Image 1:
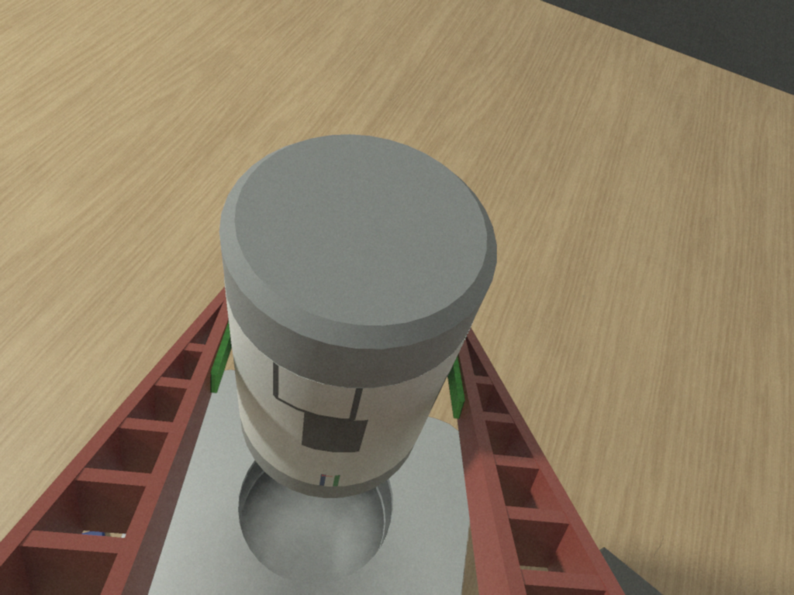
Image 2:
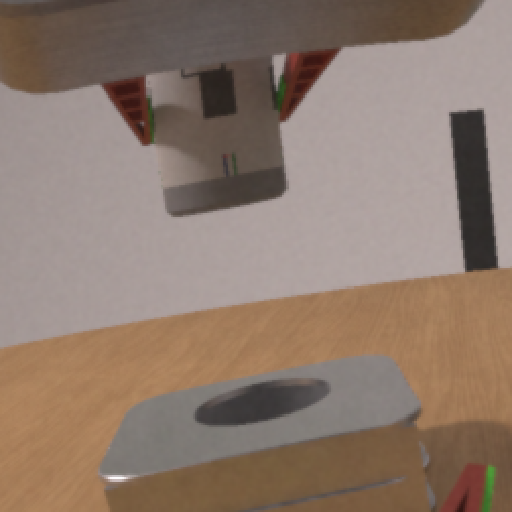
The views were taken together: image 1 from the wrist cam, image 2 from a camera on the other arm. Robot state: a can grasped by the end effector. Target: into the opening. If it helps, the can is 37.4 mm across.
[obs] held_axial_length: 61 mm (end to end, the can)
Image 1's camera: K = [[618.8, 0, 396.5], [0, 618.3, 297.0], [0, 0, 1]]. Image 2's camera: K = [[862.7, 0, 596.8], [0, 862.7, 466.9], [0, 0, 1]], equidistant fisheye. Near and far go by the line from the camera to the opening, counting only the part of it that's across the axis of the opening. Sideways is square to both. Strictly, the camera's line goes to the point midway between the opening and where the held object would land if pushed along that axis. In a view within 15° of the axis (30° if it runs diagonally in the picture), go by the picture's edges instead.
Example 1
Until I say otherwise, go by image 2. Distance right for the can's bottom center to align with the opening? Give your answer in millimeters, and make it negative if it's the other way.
+0.4
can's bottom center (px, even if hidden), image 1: (331, 412)
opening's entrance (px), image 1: (317, 500)
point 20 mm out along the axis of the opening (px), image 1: (321, 477)
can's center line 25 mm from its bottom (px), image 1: (341, 354)
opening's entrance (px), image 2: (262, 400)
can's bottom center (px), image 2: (227, 206)
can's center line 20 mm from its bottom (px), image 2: (218, 140)
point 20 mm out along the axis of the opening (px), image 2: (250, 338)
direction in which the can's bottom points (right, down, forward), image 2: [0.07, 0.92, 0.39]
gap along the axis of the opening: 60.9 mm
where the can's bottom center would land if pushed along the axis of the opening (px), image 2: (261, 400)
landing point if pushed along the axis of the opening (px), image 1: (315, 500)
